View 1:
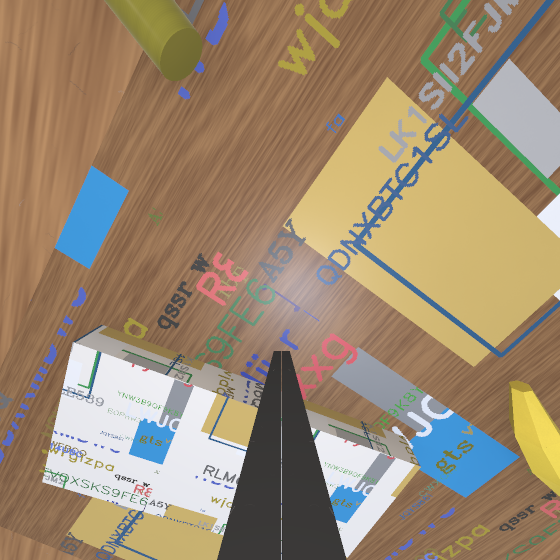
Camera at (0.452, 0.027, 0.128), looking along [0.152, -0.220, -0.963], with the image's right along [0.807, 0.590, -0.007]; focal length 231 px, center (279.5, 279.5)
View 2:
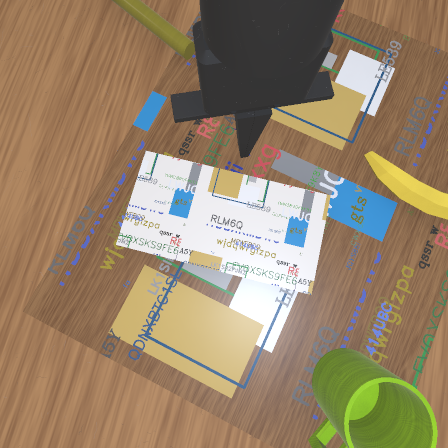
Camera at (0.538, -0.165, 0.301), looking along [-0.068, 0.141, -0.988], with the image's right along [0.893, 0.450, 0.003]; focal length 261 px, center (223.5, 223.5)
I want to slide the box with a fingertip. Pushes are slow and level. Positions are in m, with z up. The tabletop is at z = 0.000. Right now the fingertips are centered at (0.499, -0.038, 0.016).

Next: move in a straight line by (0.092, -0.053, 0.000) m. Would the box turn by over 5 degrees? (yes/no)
yes
